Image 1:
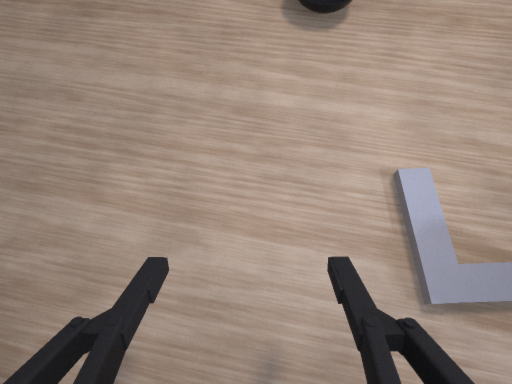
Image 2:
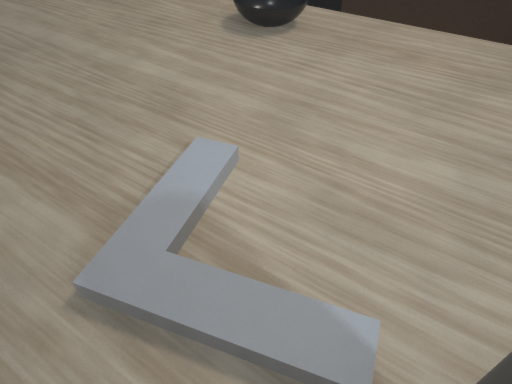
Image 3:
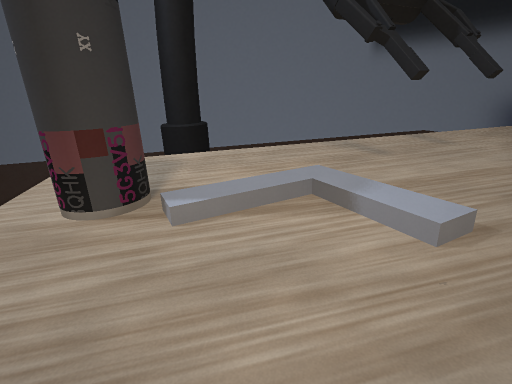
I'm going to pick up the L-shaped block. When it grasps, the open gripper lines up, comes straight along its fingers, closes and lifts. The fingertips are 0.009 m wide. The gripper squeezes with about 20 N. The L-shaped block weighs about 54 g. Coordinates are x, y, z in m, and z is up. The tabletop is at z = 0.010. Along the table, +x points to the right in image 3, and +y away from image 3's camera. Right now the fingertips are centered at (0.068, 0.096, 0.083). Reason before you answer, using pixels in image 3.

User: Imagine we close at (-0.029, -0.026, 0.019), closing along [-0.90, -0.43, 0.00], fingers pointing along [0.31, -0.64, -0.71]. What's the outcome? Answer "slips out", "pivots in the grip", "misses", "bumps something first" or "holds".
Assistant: Open fingertips: (339, 222) and (464, 188)
Their height above the table: 0.009 m
Way in: clear.
The fingers overlap it by 0.007 m from their tips.
Width at the pads: 0.026 m
Once gripped, the pads press on it head-on.
Weight: about 54 g
Center of mass: (303, 193)
The pads can hold that.
Answer: holds
